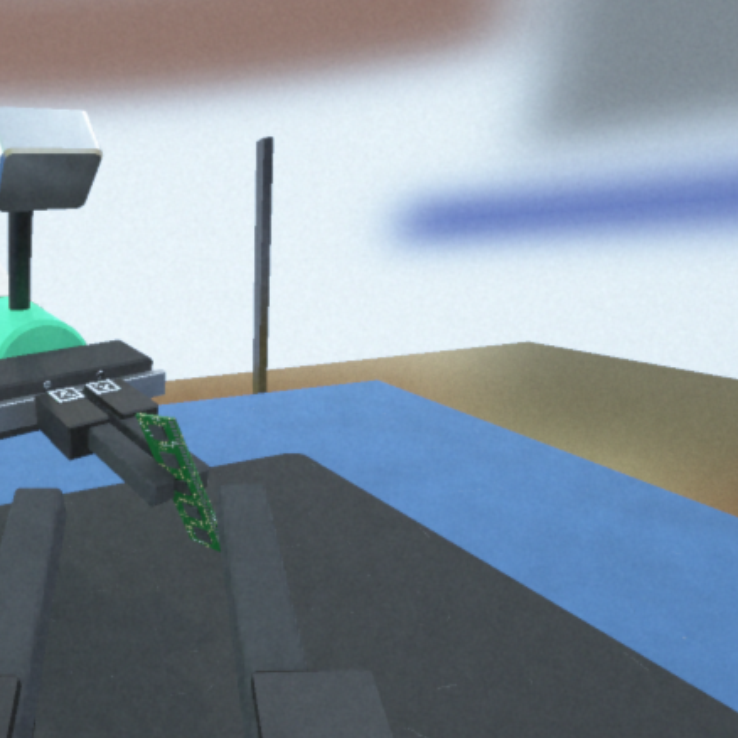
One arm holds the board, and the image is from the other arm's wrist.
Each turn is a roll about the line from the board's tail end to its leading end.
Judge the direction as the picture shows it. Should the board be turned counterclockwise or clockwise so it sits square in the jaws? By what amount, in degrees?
17° clockwise
